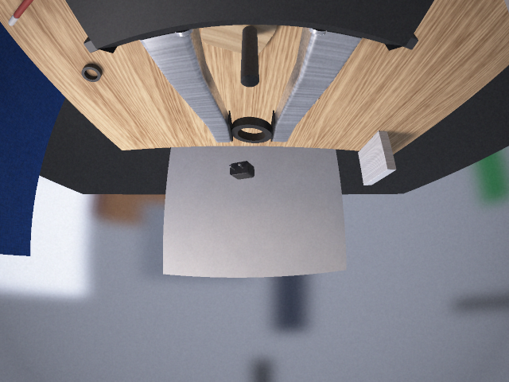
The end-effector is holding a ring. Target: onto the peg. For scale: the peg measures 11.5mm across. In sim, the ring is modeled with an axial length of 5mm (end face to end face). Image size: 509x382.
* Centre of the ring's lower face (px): (252, 126)
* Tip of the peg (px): (249, 82)
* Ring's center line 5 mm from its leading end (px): (251, 134)
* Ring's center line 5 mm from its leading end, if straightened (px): (252, 134)
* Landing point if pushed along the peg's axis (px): (251, 94)
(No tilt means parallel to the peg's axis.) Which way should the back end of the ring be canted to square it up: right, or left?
It should be canted right.
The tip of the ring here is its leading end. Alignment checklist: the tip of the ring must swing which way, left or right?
left
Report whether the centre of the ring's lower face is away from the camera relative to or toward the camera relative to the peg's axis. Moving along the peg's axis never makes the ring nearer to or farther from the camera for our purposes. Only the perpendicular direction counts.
Away
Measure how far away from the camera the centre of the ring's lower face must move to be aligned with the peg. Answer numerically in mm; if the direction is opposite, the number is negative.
-12.3
